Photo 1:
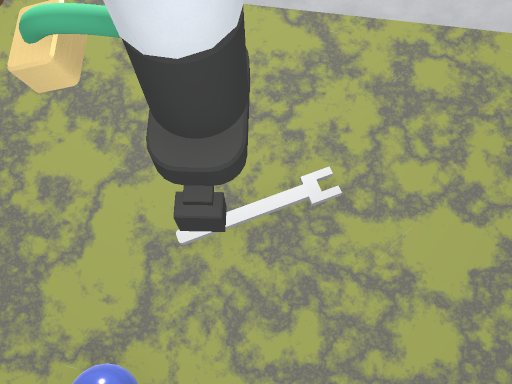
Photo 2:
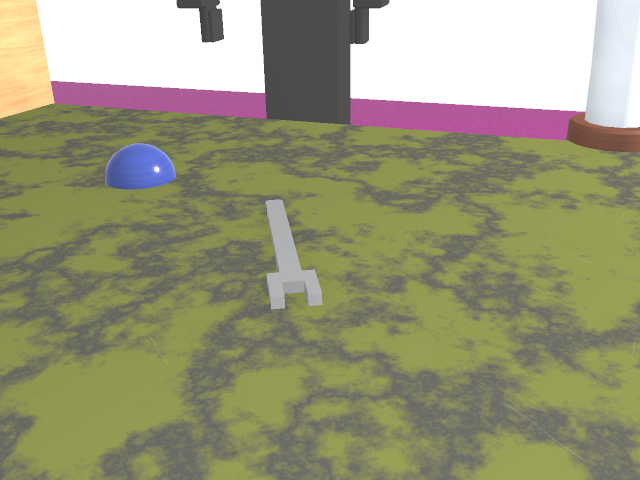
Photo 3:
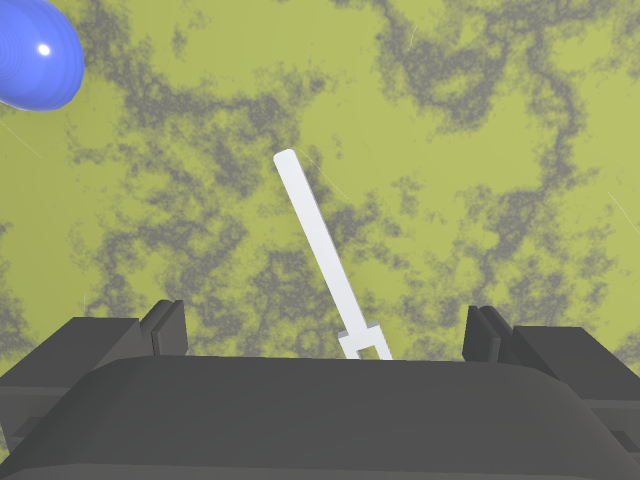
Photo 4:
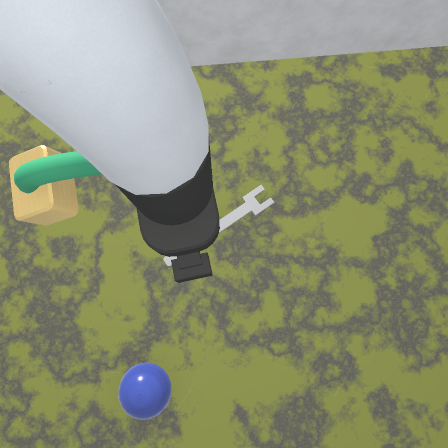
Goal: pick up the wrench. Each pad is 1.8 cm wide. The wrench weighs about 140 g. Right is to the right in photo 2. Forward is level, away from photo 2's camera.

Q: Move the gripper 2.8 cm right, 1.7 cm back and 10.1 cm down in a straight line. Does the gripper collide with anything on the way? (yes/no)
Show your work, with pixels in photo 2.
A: Path of the gripper's tip: (284, 41) to (330, 201)
Height above the table: 13.1 cm to 2.9 cm
Nothing is in the way.
Answer: no
